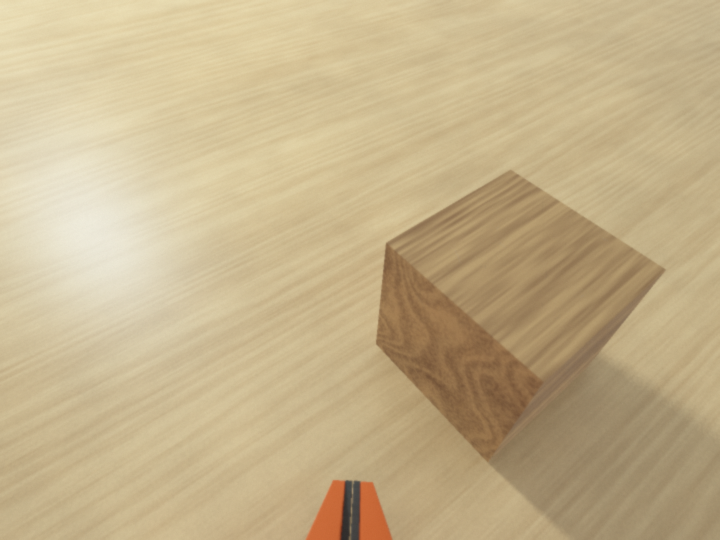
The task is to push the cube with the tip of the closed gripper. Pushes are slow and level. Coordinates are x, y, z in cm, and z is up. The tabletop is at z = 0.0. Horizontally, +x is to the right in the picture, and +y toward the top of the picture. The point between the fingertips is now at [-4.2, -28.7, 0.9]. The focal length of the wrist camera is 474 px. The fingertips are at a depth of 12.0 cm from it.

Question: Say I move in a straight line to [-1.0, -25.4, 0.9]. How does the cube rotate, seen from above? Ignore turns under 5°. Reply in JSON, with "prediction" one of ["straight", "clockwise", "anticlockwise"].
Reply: {"prediction": "straight"}

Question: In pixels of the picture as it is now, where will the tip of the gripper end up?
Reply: [459, 375]
